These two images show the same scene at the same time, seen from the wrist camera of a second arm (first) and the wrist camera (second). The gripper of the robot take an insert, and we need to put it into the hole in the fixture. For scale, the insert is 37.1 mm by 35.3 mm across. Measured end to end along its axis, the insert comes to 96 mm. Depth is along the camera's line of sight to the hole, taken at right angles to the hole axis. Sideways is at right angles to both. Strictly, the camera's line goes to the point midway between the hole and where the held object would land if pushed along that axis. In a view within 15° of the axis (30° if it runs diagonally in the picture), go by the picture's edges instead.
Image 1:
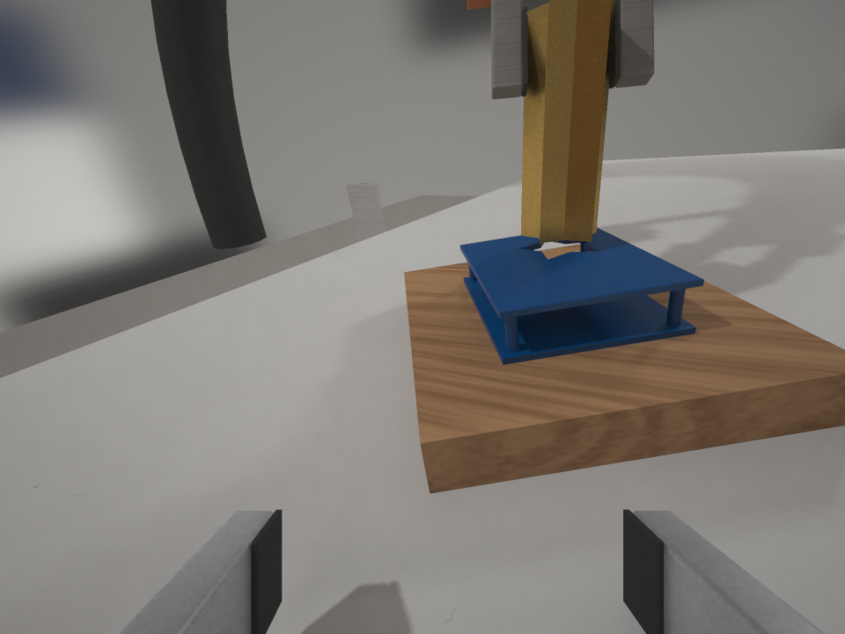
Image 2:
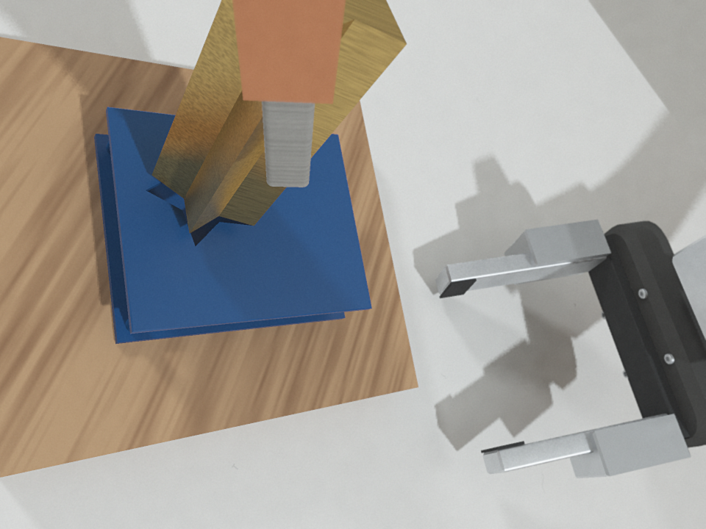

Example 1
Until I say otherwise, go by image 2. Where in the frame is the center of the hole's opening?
[205, 192]
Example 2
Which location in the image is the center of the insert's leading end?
[210, 187]
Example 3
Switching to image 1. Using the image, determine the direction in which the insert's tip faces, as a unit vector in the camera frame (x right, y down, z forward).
[0.07, 0.93, 0.36]
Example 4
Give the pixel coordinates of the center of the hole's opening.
[560, 245]
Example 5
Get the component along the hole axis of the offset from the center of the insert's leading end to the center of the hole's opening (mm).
5 mm
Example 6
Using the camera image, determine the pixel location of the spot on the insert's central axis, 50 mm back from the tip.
[566, 125]
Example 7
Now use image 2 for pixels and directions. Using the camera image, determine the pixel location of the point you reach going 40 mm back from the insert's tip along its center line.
[248, 124]
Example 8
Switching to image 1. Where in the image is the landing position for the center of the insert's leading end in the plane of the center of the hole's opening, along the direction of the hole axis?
[559, 245]
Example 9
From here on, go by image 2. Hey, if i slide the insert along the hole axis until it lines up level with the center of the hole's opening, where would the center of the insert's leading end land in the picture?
[205, 192]
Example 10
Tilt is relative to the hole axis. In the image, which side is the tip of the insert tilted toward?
Right
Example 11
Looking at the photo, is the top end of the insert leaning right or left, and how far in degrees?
Left, 6.3°
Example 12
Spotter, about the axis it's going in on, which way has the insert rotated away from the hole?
Clockwise
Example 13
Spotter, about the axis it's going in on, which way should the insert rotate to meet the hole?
Counterclockwise
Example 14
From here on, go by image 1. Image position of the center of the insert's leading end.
[560, 236]
